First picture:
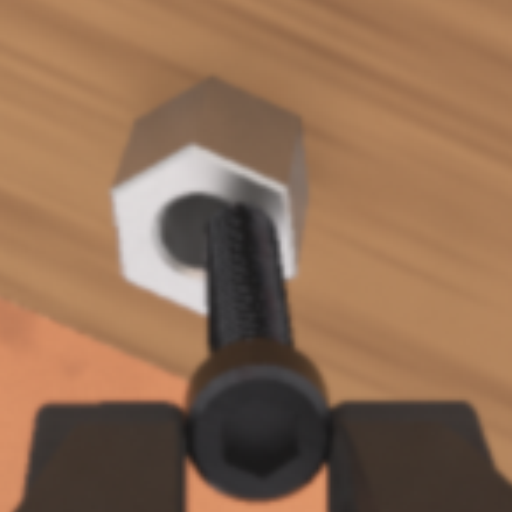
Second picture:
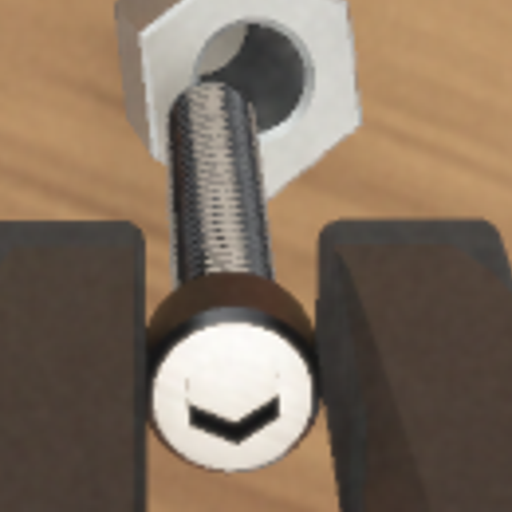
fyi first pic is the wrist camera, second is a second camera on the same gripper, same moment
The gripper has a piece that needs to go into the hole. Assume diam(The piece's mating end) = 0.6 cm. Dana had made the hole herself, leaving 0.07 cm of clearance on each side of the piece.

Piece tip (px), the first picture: (241, 236)
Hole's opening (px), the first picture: (202, 236)
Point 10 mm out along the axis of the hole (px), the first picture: (184, 309)
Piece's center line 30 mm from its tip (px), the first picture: (257, 416)
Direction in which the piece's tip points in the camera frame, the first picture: [-0.03, -0.18, 0.98]
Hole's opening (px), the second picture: (253, 80)
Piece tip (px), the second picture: (210, 121)
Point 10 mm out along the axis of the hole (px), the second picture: (286, 114)
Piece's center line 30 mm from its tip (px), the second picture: (230, 366)
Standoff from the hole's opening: 0.25 cm
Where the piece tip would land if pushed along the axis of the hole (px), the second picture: (203, 113)
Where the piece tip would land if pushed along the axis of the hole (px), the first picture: (244, 218)

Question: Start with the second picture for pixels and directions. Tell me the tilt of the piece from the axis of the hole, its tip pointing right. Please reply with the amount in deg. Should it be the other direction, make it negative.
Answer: 8.6

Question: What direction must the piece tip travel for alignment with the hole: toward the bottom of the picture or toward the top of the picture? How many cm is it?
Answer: Up, 0.20 cm

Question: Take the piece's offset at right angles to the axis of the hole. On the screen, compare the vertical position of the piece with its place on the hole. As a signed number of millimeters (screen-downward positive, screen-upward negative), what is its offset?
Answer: +2.0 mm

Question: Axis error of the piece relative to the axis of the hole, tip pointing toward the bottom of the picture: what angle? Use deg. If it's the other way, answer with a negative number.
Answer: -11.5

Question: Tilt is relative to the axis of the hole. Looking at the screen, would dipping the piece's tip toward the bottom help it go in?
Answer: Yes

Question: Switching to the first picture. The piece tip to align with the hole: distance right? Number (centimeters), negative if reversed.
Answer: -0.30

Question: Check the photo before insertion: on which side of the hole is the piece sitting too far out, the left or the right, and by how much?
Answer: The right, 3.0 mm
